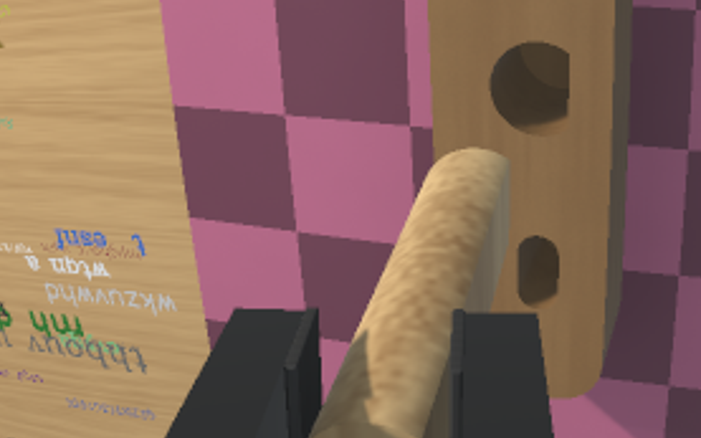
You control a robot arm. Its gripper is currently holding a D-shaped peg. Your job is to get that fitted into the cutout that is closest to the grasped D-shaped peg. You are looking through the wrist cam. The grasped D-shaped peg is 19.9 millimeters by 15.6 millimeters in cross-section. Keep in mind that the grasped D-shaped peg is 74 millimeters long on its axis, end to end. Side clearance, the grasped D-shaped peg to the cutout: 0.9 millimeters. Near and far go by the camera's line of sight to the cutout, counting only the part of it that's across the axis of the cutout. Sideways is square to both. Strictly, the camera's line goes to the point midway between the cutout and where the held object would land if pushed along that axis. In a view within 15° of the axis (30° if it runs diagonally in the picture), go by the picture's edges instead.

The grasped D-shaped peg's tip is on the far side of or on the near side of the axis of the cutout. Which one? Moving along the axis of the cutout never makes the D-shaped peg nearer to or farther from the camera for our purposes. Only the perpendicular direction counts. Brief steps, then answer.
Tip at (477, 198), cutout at (538, 89)
Gap along the axis ≈ 47.1 mm
Pushed straight in, it lands at (534, 102)
Its miss has a component of 13.6 px to the far side
Scale that way ≈ 4.22 px/mm
Offset = 13.6 / 4.22 = 3.2 mm
=> Far side

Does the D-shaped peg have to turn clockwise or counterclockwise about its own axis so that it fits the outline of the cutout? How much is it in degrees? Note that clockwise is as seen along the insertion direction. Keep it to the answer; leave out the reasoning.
1° counterclockwise

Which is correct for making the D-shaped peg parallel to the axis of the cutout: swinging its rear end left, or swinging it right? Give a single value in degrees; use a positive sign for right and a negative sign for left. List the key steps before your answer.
Tip at (477, 198)
50 mm back along its center line: (419, 367)
If it were straight, that would be at (384, 357)
The difference has a component of 35.3 px right
At about 7.23 px/mm, that's 35.3 / 7.23 = 4.9 mm
Its rear end leans asin(4.9 / 50) = 6° that way, so its tip points left
=> -6

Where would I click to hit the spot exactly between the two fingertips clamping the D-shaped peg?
(387, 389)

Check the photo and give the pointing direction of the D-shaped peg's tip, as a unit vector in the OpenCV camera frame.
[0.19, -0.40, 0.90]

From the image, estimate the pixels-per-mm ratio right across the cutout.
4.7

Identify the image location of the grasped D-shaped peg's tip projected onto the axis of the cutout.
(483, 183)
